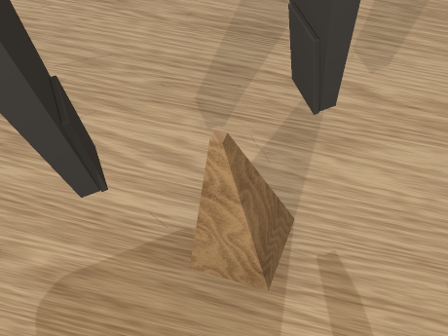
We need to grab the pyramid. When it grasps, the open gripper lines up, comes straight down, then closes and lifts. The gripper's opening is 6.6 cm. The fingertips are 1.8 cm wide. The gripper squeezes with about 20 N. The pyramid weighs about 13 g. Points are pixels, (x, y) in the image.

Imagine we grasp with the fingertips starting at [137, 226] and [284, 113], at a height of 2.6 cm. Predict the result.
It slips out as the fingers close.
